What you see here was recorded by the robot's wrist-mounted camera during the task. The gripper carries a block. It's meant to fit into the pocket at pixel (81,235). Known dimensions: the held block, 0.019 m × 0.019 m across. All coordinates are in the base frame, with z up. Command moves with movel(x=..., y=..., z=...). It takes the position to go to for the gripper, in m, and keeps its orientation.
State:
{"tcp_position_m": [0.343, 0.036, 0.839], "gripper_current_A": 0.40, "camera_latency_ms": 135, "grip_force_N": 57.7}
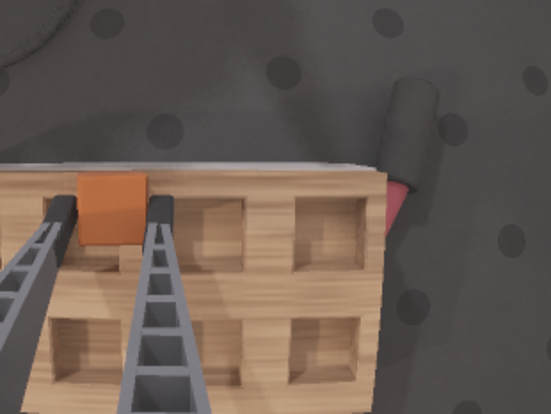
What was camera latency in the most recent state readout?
135 ms

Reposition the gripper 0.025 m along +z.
movel(x=0.343, y=0.036, z=0.864)
